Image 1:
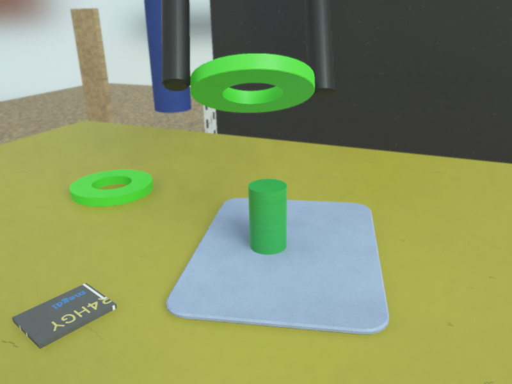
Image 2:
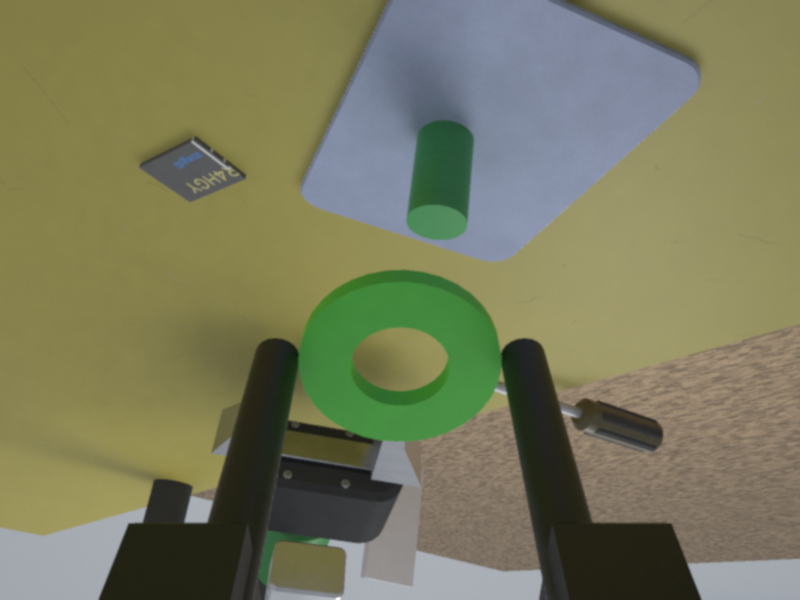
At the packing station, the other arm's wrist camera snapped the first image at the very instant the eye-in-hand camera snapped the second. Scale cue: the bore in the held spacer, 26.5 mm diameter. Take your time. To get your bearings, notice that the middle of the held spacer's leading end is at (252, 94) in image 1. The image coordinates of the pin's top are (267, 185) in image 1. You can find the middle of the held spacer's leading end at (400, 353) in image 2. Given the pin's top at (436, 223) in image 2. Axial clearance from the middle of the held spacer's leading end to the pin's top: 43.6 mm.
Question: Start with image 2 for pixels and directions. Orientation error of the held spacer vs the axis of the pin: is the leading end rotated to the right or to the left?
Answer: left

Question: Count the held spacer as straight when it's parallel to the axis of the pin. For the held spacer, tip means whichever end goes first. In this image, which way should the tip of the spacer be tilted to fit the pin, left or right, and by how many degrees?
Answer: Right, 4.7 degrees

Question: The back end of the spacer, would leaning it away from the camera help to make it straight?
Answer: Yes

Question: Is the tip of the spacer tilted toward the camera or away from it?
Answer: away

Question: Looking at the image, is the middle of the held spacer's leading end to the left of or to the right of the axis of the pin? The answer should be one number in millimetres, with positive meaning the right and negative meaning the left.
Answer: -6.3

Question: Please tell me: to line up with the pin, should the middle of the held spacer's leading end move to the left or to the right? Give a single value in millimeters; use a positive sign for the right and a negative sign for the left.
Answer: +6.3
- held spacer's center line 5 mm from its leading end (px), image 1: (252, 83)
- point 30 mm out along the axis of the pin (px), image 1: (266, 123)
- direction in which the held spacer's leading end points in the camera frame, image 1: [0.03, 0.99, -0.13]
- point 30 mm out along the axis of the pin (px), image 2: (427, 311)
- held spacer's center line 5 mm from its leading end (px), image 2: (400, 365)
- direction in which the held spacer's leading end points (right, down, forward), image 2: [0.00, -0.55, 0.84]
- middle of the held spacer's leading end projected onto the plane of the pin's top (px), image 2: (416, 222)
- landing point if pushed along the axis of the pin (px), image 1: (254, 187)
